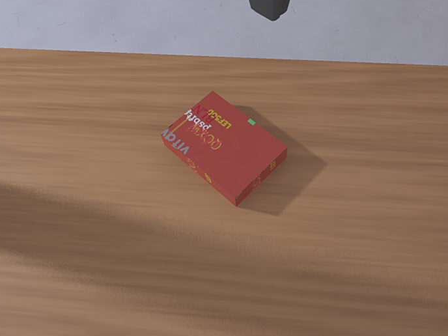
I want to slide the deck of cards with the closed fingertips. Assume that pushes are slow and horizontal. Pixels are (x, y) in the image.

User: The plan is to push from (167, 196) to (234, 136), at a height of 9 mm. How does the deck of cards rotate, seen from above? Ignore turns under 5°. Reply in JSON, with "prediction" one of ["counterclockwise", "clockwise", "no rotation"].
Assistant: {"prediction": "no rotation"}
